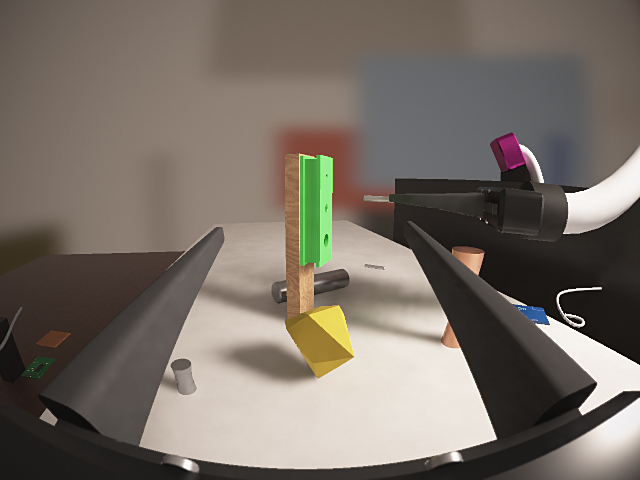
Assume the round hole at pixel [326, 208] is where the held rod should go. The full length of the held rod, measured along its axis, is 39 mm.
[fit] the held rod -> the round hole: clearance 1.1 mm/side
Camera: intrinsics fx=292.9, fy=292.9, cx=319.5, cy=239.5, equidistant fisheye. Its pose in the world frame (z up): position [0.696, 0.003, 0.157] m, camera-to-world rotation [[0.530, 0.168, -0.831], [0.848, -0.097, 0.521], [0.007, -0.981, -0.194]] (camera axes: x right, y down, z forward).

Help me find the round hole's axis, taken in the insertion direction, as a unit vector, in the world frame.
[-0.80, -0.60, 0.00]
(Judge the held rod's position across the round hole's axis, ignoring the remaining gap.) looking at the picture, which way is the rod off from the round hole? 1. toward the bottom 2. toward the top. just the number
2
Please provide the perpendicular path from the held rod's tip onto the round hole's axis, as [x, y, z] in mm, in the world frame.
[20.9, -27.7, -10.3]
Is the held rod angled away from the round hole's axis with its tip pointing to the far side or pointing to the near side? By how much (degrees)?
0 degrees
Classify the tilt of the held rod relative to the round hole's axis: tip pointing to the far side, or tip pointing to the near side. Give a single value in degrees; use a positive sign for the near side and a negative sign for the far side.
0
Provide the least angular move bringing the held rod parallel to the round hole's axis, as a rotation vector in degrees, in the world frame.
[0, 0, 0]
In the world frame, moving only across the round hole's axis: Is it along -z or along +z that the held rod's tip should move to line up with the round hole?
-z
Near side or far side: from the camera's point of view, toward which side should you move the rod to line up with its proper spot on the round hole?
Near side
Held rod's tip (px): (364, 198)
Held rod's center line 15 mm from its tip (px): (377, 198)
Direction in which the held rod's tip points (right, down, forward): [-0.93, -0.08, 0.35]
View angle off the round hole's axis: 70 degrees
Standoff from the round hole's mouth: 32 mm
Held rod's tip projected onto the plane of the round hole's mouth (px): (336, 197)
